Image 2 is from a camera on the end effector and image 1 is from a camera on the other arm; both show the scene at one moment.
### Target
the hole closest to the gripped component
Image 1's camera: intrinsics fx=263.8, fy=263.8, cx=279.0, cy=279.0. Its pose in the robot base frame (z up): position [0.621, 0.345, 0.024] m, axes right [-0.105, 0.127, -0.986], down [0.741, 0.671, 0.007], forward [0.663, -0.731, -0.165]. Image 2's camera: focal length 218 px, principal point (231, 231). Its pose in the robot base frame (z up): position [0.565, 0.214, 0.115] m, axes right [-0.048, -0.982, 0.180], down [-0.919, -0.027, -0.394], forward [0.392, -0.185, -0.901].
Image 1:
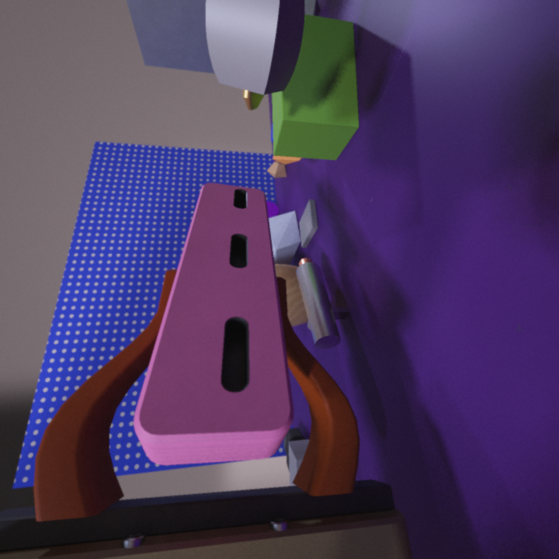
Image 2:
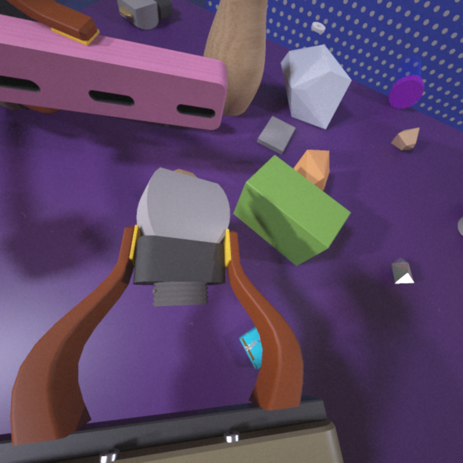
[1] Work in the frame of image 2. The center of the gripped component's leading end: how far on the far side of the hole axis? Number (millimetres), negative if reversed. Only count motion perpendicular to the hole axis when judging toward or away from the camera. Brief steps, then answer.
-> Image 2: leading end at (185, 171), hole at (196, 111)
Image 1: leading end at (252, 108), hole at (240, 198)
Let g be the gap along the axis, d the offset away from image 2's camera, and s the offset to the right in image 2
s ≈ -5.0 mm
In image 2 it looks 29.1 mm out along the axis: 0.68 g + 0.74 d + 0.02 s = 29.1
In image 1 it looks 1.7 mm across the axis (right is positive): 1.0 d - 0.05 s = 1.7
Solving: g = 41.4 mm, d = 1.4 mm
Answer: 1.4
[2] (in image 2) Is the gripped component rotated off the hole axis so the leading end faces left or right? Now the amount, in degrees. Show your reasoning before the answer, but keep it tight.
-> Leading end at (185, 171)
50 mm back along its center line: (182, 264)
If it were straight, that would be at (181, 264)
The difference has a component of 0.9 px right
At about 2.2 px/mm, that's 0.9 / 2.2 = 0.4 mm
Its tail end leans asin(0.4 / 50) = 0° that way
Answer: 0 deg
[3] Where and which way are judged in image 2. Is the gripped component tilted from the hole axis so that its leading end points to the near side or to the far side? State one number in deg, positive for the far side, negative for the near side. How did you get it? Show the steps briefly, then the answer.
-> If it were straight, the gripped component would be seen about 56° from end-on
It's seen about 57° from end-on
Its tail end leans 57 - 56 = 1° to the far side, so its leading end points to the near side
Answer: -1
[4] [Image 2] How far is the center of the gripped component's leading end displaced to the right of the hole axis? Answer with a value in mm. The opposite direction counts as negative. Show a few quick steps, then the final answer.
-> Leading end at (185, 171), hole at (196, 111)
Gap along the axis ≈ 41.5 mm
Pushed straight in, it lands at (187, 112)
Its miss has a component of 8.5 px left
Scale that way ≈ 1.71 px/mm
Offset = 8.5 / 1.71 = 5.0 mm
Answer: -5.0
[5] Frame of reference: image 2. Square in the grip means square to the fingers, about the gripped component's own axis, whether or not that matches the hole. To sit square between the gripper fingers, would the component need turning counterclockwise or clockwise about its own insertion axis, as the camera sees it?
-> Counterclockwise
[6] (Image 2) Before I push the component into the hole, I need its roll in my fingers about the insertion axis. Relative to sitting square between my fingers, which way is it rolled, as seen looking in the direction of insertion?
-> Clockwise
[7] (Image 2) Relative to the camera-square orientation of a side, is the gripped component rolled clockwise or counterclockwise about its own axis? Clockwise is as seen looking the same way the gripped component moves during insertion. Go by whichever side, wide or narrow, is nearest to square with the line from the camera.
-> Clockwise
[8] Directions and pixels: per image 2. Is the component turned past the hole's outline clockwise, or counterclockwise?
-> clockwise
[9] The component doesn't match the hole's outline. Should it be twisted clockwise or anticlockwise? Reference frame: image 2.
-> anticlockwise
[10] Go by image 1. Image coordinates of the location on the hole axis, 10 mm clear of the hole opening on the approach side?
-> (242, 179)
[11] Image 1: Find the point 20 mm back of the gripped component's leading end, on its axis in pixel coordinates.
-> (259, 44)
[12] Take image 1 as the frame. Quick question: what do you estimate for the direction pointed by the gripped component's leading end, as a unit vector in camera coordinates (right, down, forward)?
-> [-0.19, 0.74, 0.64]
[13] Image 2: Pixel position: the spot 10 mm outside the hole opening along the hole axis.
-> (195, 124)
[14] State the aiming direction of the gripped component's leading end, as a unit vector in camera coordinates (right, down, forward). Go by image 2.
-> [-0.04, -0.95, 0.31]
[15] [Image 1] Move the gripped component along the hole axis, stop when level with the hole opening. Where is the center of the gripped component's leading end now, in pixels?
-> (243, 202)
